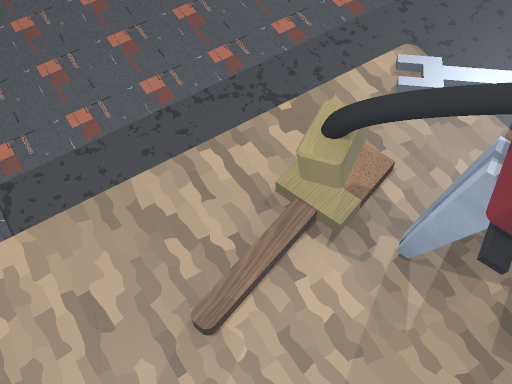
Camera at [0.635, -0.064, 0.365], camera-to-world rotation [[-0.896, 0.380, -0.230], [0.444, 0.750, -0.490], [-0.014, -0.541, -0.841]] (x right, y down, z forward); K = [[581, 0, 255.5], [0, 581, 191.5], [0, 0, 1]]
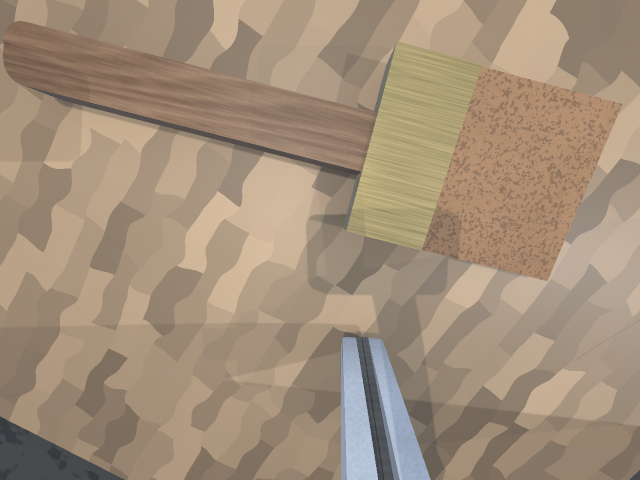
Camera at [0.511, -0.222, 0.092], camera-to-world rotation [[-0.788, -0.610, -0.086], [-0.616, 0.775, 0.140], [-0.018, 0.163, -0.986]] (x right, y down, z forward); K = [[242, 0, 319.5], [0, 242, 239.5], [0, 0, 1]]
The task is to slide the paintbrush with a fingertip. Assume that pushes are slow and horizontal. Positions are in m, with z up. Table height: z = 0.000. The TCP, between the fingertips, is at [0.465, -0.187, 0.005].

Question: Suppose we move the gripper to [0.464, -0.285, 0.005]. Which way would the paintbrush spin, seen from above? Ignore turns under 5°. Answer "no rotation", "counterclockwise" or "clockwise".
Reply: counterclockwise
